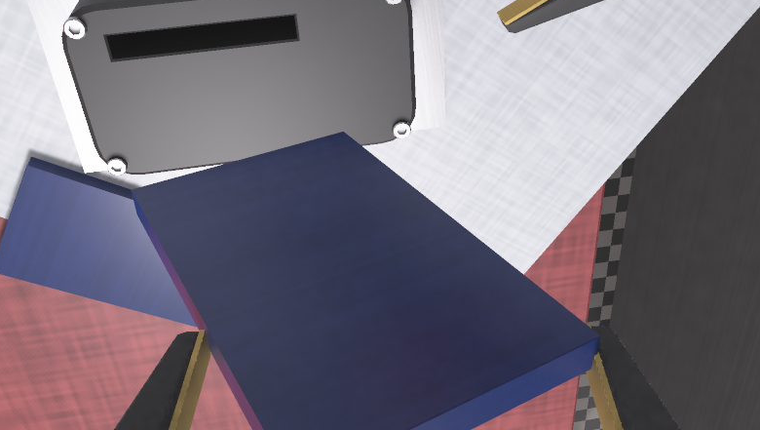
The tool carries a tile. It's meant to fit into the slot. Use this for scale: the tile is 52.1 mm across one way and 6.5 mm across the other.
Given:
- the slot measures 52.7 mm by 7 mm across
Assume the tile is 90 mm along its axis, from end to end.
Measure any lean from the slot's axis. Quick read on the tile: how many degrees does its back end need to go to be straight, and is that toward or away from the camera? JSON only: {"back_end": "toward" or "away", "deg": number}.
{"back_end": "away", "deg": 6.9}
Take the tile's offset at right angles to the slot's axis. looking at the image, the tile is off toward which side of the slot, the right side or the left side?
the right side
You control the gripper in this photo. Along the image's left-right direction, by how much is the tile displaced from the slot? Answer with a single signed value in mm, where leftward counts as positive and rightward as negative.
-12.6 mm
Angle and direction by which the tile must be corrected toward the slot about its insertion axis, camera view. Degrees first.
2.0° counterclockwise
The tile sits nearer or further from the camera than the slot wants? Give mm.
Further, 11.3 mm.
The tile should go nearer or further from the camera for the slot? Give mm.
Nearer, 11.3 mm.
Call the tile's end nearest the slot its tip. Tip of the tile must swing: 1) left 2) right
2
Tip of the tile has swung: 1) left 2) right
1
